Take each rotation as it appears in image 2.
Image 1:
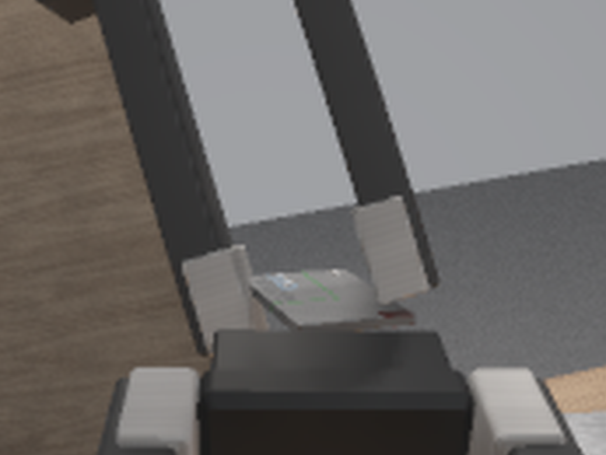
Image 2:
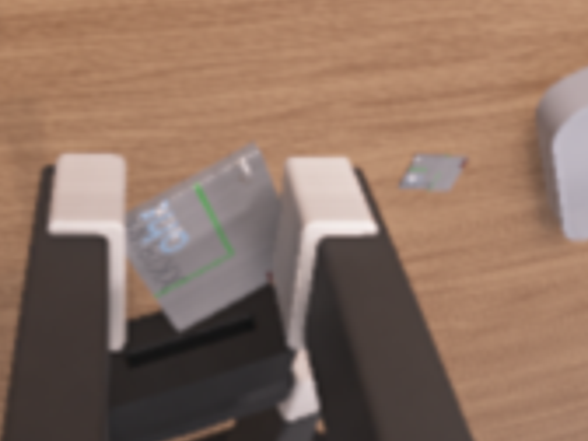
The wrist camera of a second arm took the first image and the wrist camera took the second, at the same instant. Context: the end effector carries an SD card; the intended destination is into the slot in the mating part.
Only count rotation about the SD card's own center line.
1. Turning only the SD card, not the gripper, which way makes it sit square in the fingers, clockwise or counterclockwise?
clockwise
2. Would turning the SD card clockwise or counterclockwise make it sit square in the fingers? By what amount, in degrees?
22 deg clockwise
